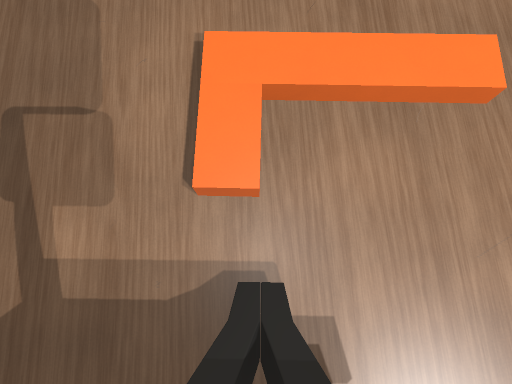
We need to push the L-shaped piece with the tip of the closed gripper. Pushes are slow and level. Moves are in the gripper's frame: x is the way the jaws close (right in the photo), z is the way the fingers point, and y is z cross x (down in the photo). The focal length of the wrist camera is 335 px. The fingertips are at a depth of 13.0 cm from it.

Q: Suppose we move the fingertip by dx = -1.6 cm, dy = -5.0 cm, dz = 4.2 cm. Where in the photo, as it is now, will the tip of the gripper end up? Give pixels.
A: [225, 144]

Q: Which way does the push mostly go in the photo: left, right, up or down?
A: up

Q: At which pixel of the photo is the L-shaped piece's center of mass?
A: [317, 85]

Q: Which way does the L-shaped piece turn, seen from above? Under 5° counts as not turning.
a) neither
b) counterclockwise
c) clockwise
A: c

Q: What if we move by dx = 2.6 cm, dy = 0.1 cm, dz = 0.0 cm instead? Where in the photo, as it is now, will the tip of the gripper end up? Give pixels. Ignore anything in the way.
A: [328, 305]
